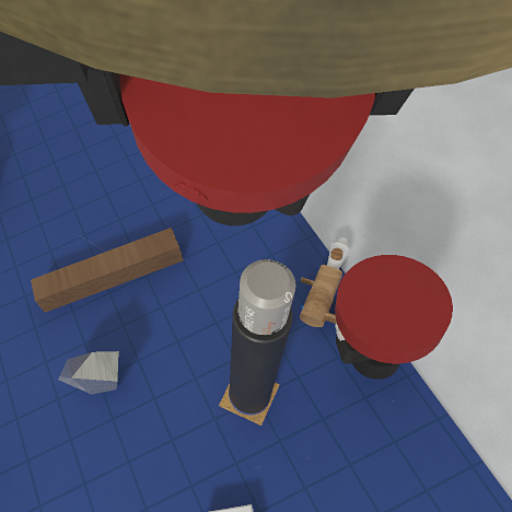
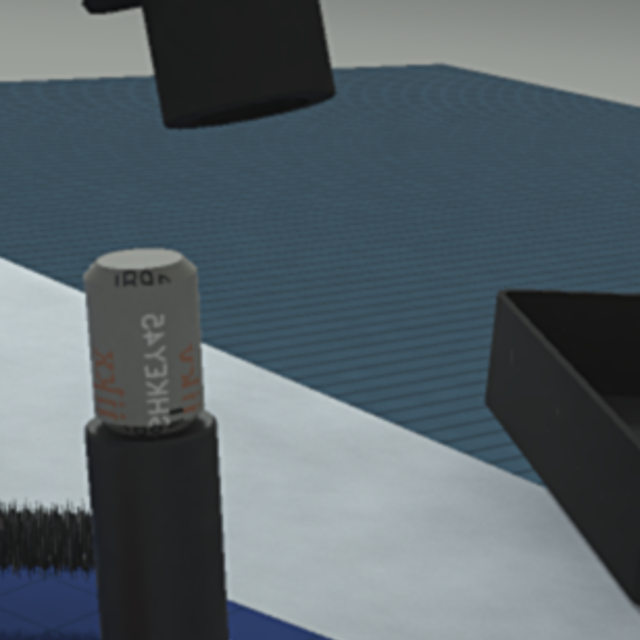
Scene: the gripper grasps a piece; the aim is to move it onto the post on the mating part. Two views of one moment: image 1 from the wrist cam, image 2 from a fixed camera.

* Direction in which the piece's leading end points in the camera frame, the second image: [0.18, 0.98, 0.09]
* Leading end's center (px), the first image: [234, 184]
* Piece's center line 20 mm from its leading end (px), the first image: [237, 156]
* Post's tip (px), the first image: [268, 280]
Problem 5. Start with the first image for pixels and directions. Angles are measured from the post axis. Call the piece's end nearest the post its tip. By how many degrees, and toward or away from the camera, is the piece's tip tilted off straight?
17 degrees, away from the camera.
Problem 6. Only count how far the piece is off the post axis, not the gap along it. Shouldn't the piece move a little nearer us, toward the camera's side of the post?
Yes
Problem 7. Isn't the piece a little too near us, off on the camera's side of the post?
No
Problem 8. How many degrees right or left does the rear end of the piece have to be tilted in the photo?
2° left.
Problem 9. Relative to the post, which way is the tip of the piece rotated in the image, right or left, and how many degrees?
Left, 2 degrees
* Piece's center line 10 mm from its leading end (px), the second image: [236, 36]
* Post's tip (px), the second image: [139, 258]
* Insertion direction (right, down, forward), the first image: [0.06, 0.48, 0.88]
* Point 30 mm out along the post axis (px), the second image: [124, 43]
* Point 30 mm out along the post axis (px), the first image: [277, 224]
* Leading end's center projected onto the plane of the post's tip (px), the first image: [233, 227]
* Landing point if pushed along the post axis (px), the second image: [257, 273]
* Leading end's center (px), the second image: [250, 111]
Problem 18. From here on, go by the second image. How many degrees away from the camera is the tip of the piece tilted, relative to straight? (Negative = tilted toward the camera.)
-15°
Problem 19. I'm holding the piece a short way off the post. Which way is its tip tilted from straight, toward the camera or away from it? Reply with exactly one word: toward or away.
toward
